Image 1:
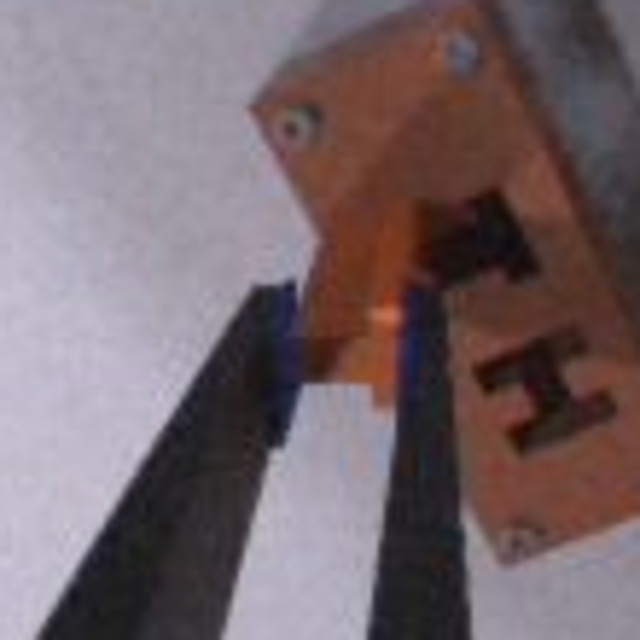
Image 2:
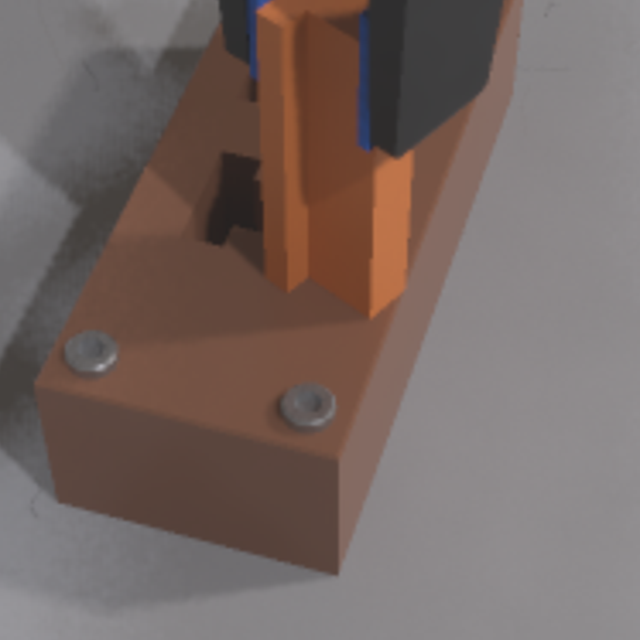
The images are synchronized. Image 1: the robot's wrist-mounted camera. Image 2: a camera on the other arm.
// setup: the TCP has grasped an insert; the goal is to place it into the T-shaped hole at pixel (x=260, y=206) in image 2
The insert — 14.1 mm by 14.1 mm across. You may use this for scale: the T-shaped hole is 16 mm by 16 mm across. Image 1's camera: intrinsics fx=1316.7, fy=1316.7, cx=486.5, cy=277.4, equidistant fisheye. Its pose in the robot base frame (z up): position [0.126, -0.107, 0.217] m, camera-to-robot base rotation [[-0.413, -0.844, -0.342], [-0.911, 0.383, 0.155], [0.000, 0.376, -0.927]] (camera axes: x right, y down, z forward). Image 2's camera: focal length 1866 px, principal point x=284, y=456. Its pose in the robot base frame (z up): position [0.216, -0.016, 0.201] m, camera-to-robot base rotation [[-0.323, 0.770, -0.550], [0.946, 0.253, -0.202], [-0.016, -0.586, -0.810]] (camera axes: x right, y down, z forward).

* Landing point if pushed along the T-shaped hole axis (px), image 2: x=345, y=276
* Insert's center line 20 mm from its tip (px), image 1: x=359, y=290
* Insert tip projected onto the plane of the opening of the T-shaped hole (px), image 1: x=371, y=240
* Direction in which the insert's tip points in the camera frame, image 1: [0.00, -0.38, 0.93]
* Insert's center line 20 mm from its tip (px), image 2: x=347, y=161
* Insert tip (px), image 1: x=371, y=240
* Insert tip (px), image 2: x=345, y=275
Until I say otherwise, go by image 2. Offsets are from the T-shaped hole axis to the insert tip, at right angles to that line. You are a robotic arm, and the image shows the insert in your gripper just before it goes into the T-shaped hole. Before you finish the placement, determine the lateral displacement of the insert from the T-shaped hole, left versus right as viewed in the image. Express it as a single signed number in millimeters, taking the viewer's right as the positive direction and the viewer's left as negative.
+10.6 mm
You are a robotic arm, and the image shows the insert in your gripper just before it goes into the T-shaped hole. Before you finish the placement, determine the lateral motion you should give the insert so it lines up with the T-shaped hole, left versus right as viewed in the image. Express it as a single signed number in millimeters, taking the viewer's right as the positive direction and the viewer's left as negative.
-10.6 mm
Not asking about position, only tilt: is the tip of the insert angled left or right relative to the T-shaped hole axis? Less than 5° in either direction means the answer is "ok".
ok
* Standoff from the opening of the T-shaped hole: 0.2 mm
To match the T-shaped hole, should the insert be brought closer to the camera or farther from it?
Farther
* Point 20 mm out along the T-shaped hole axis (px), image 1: x=473, y=299
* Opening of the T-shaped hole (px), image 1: x=474, y=249
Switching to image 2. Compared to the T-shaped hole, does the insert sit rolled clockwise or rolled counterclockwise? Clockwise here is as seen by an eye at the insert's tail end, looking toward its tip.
Clockwise
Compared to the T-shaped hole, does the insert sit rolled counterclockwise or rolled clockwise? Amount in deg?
25° clockwise
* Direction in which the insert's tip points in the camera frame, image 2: [0.02, 0.59, 0.81]
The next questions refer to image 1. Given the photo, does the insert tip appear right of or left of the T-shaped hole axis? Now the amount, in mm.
16.1 mm left
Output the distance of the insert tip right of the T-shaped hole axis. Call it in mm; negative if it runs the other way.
-16.1
